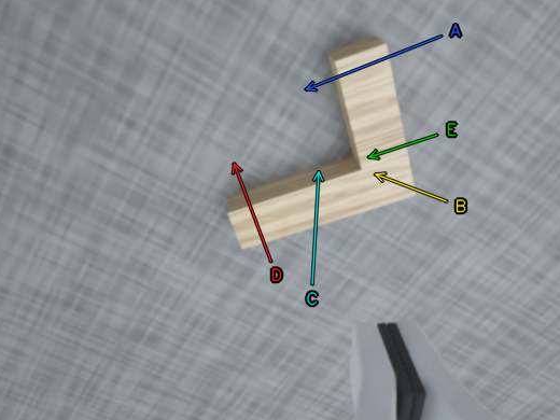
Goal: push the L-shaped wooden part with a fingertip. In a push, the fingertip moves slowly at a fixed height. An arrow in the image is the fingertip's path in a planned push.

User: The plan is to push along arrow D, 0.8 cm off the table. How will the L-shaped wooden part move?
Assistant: It slides, and turns clockwise by about 40° (seen from above).
